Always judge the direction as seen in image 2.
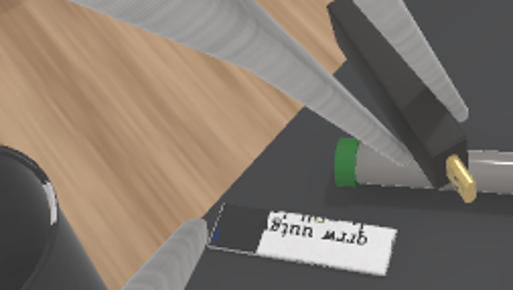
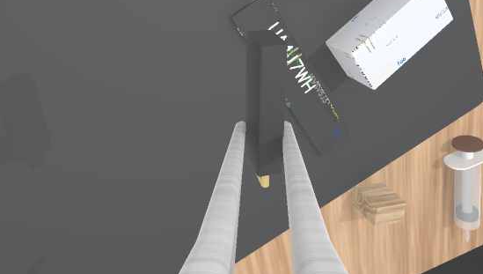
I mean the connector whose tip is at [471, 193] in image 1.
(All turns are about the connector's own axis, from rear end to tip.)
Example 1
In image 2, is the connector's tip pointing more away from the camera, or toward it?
Away
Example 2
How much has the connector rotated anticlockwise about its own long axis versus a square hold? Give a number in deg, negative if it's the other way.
+17
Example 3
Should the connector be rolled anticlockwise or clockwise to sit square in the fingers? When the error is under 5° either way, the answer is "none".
Clockwise
